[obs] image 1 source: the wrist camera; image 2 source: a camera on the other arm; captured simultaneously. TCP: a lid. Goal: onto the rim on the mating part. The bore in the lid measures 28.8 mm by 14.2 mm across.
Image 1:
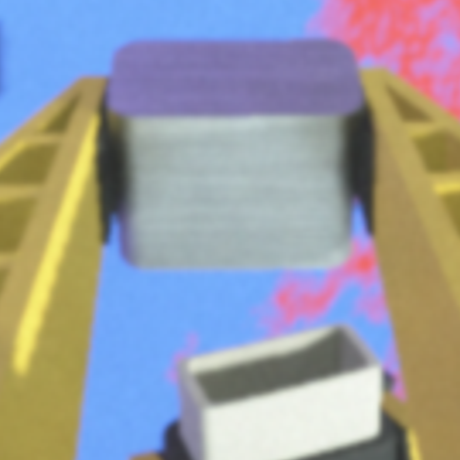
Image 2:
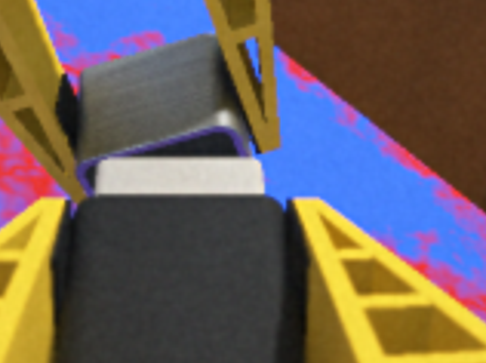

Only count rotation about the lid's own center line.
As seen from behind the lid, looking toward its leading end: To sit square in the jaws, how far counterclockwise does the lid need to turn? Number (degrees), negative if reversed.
0
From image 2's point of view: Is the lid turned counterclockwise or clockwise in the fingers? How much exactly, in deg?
0°
